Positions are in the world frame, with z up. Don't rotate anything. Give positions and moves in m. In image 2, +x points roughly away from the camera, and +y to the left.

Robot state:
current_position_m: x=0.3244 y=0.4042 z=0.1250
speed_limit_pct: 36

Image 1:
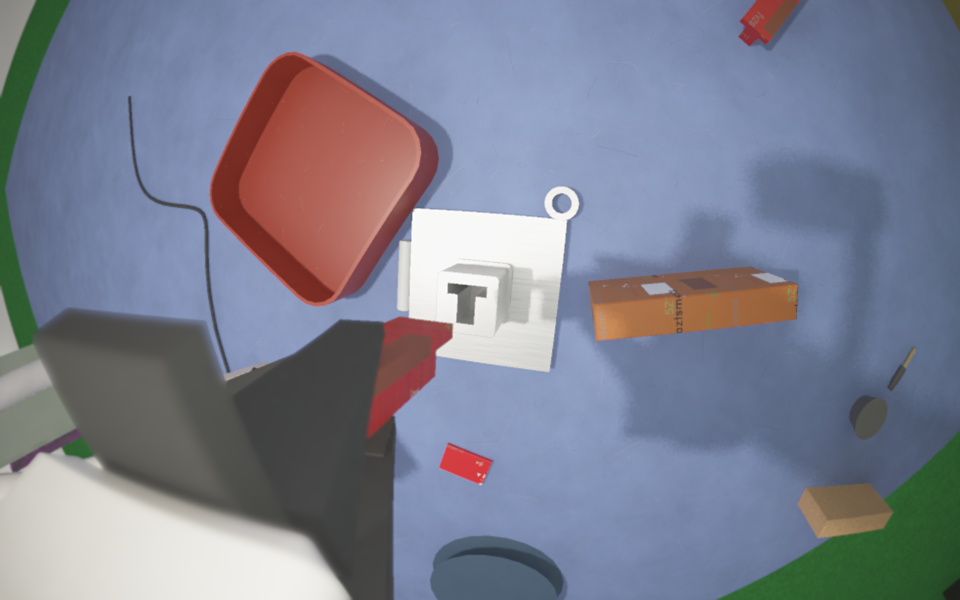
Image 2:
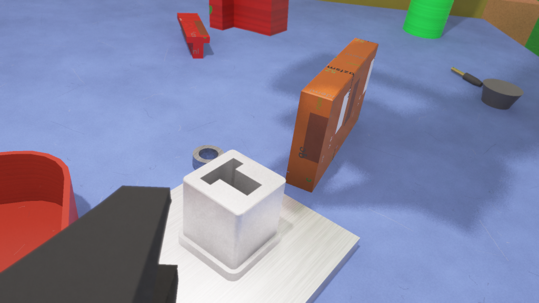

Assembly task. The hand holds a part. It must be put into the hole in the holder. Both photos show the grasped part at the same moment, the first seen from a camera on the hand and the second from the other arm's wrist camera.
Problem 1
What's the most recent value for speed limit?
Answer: 36%

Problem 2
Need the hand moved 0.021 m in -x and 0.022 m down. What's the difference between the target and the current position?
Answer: x=-0.0210 y=0.0000 z=-0.0220

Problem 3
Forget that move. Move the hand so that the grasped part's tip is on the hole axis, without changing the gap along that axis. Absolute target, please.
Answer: x=0.3239 y=0.4056 z=0.1250
